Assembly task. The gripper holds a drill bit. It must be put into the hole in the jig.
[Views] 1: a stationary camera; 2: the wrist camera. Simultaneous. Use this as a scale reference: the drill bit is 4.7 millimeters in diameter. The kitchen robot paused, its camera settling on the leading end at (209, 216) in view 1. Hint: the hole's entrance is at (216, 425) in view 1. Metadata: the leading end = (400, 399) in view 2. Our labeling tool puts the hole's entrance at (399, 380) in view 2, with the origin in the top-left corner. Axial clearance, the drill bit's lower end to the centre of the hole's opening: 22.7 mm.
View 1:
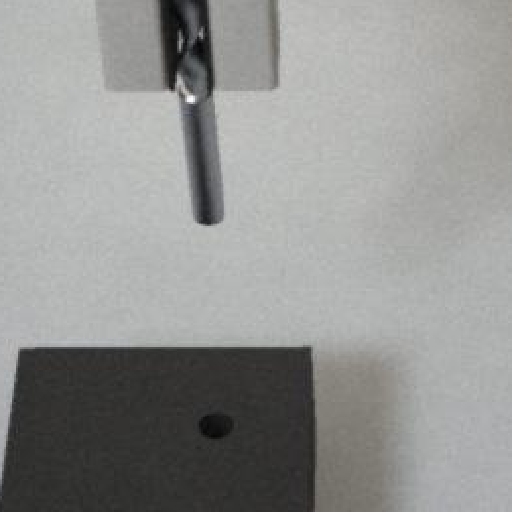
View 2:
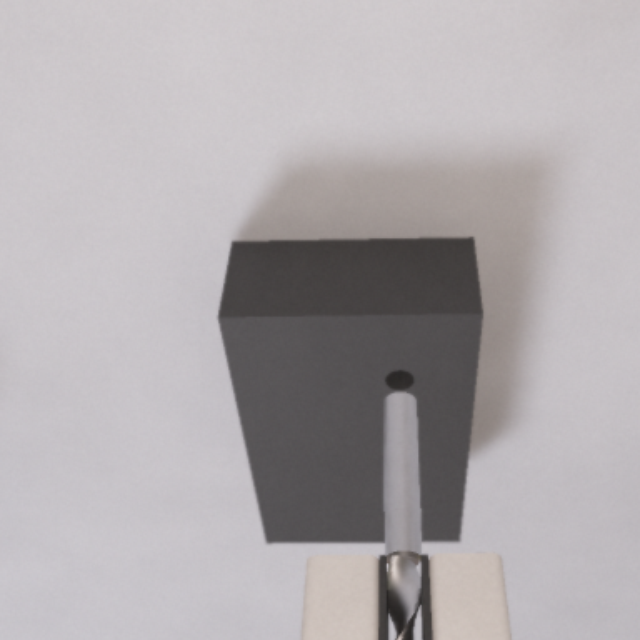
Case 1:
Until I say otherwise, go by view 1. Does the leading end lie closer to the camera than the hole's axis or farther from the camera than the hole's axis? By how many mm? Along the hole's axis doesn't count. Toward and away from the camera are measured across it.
20.3 mm farther
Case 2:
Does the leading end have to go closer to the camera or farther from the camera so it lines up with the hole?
Closer
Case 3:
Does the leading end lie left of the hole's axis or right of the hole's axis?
Right
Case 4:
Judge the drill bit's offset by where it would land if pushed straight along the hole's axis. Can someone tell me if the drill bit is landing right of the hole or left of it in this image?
It's landing right of it.
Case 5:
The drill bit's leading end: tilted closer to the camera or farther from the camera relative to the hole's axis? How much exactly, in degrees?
4° farther
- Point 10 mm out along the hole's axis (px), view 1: (211, 380)
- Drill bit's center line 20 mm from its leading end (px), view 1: (198, 117)
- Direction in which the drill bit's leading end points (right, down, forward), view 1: [-0.03, 0.56, 0.83]
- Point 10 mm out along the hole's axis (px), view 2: (400, 423)
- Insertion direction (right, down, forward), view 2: [0.01, -0.75, 0.67]
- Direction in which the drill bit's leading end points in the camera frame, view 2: [0.01, -0.79, 0.61]
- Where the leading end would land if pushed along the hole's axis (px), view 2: (397, 294)
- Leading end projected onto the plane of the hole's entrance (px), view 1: (219, 324)
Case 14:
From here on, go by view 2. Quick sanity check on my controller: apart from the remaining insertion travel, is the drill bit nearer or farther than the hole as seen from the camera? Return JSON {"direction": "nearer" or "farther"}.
{"direction": "nearer"}
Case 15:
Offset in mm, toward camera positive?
20.4 mm
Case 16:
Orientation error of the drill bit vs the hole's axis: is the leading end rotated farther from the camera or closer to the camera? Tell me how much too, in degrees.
4° closer
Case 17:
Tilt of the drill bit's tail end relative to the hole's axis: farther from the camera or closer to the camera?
Farther
